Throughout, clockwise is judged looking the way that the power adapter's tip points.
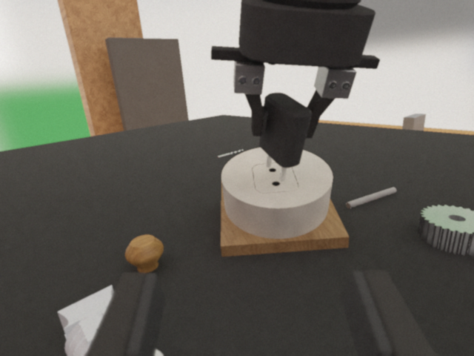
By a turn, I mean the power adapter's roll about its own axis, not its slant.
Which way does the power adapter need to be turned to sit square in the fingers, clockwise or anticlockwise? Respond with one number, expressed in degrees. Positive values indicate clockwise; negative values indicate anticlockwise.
25
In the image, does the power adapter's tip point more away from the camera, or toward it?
away
